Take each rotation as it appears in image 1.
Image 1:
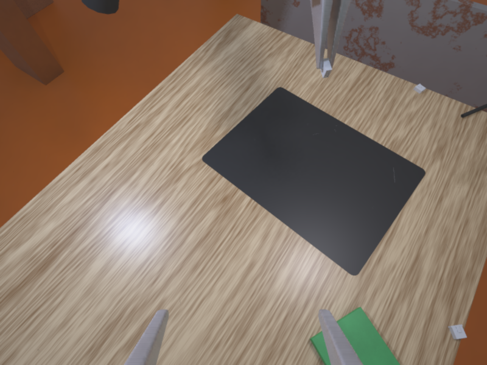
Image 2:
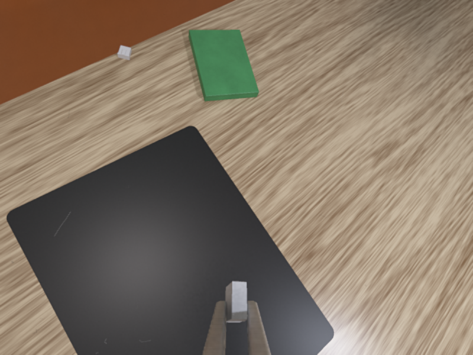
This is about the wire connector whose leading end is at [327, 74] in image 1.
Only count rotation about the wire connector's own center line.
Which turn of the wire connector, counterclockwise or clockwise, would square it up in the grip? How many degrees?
14.2° clockwise

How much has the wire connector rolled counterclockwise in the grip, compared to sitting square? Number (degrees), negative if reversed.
14.2
